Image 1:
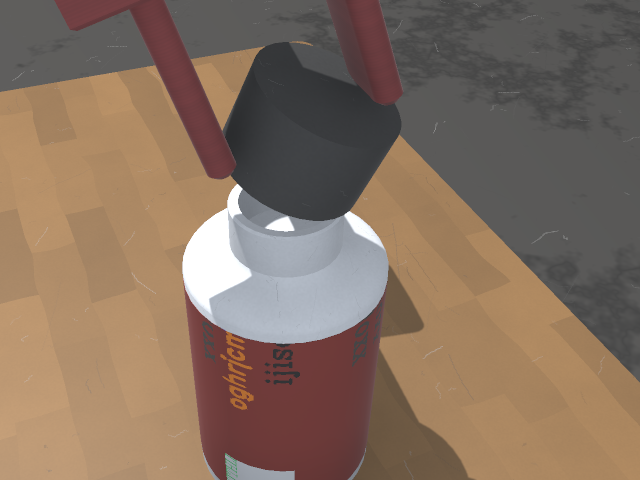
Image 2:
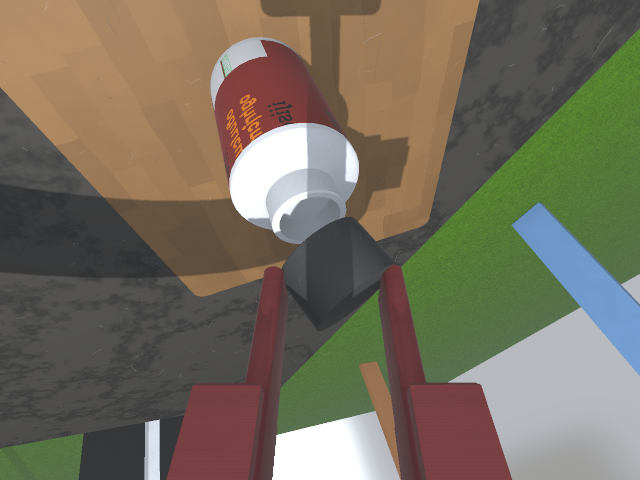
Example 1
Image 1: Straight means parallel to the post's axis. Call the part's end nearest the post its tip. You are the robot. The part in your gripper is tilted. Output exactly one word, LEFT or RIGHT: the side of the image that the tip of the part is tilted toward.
LEFT

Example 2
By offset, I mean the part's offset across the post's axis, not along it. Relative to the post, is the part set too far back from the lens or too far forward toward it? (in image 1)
Too far forward toward the lens, 3 mm.

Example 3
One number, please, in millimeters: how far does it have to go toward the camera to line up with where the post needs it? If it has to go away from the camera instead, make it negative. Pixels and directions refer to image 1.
-3 mm

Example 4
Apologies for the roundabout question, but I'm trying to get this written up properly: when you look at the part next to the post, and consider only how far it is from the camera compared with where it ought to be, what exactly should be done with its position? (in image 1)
Move it farther from the camera

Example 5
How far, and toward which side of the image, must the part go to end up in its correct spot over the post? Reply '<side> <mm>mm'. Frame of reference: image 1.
left 1mm

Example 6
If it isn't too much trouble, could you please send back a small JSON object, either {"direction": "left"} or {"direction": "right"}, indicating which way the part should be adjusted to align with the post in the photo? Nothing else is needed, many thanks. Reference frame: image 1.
{"direction": "left"}

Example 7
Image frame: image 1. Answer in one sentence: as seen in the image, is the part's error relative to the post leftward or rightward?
Its error is rightward.

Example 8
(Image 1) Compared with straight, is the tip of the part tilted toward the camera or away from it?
The tip is tilted 4° away from the camera.
